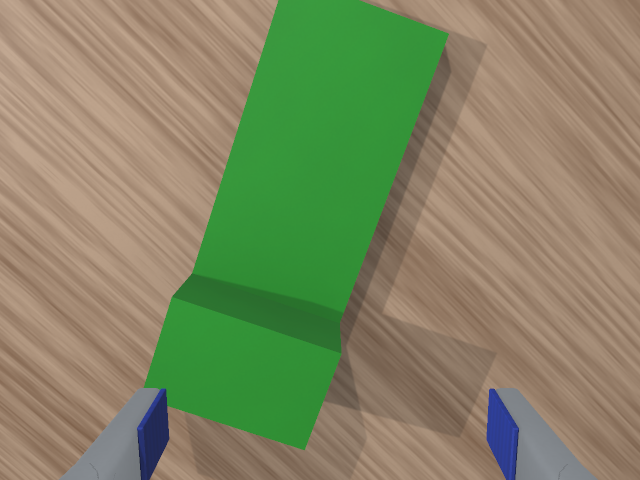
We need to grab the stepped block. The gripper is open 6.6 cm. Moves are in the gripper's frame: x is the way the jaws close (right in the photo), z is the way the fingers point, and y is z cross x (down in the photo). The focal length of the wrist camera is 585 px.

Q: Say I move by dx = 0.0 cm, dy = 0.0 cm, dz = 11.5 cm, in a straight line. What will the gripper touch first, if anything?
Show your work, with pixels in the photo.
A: Path of the gripper's tip: (327, 414) to (326, 270)
Height above the table: 11.1 cm to -0.4 cm
After 7.2 cm, a finger hits the stepped block at (225, 314).
Answer: The stepped block

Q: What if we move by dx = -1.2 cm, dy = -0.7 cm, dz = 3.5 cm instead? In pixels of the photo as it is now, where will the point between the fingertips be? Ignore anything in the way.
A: (281, 322)

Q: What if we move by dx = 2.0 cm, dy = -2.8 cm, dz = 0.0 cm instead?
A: (427, 281)
